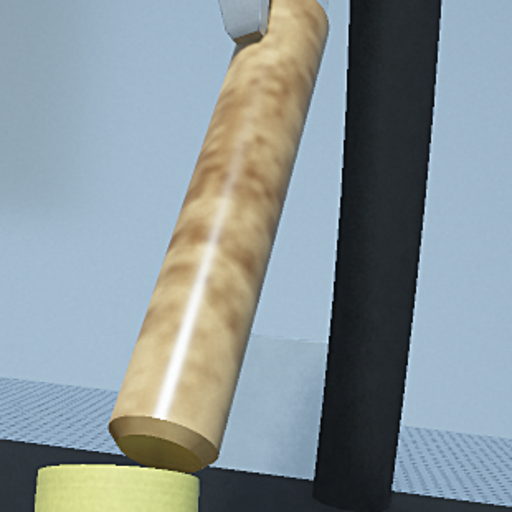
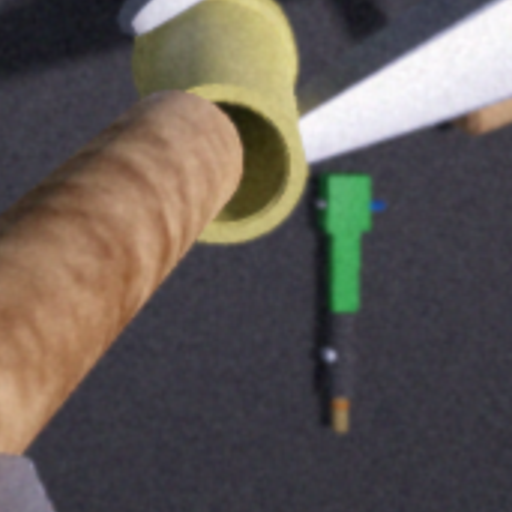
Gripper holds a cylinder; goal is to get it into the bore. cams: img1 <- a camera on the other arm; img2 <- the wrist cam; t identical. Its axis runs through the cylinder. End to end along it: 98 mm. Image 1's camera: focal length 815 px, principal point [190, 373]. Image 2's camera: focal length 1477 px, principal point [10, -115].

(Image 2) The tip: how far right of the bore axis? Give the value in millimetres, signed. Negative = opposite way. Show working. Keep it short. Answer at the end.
Tip at [183, 149], bore at [219, 164]
Gap along the axis ≈ 3.9 mm
Pushed straight in, it lands at [183, 137]
Its miss has a component of 35.4 px left
Scale that way ≈ 7.49 px/mm
Offset = 35.4 / 7.49 = 4.7 mm
Answer: -4.7

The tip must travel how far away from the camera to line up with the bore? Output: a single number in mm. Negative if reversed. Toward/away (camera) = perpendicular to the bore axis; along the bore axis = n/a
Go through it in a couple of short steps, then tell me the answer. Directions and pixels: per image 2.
Image 2: tip at [183, 149], bore at [219, 164]
Image 1: tip at [159, 454], bore at [119, 476]
Let g be the gap along the axis, d the offset away from image 2's camera, and s the offset to the right in image 2
s ≈ -4.7 mm
In image 2 it looks -2.2 mm out along the axis: 0.41 g + 0.91 d + 0.03 s = -2.2
In image 1 it looks 3.5 mm out along the axis: 0.99 g - 0.06 d + 0.11 s = 3.5
Solving: g = 3.8 mm, d = -4.0 mm
Answer: +4.0

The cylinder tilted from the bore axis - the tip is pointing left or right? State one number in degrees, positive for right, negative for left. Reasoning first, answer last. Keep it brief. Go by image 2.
Tip at [183, 149]
50 mm back along its center line: [40, 292]
If it were straight, that would be at [184, 352]
The difference has a component of 142.8 px left
At about 9.98 px/mm, that's 142.8 / 9.98 = 14.3 mm
Its back end leans asin(14.3 / 50) = 17° that way, so its tip points right
Answer: +17

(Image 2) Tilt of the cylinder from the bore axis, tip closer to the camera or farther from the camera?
Farther

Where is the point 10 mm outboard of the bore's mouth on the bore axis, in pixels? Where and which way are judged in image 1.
[123, 408]

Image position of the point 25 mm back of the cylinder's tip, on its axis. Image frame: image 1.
[200, 316]

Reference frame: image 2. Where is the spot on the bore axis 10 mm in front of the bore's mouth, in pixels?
[221, 197]

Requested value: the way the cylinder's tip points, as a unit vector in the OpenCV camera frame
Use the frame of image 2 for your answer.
[0.40, -0.13, 0.91]

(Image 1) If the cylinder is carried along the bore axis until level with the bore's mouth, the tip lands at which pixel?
[158, 480]

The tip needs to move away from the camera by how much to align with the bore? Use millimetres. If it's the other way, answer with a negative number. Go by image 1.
-2.5

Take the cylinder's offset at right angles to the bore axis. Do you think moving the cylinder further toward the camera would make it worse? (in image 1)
No
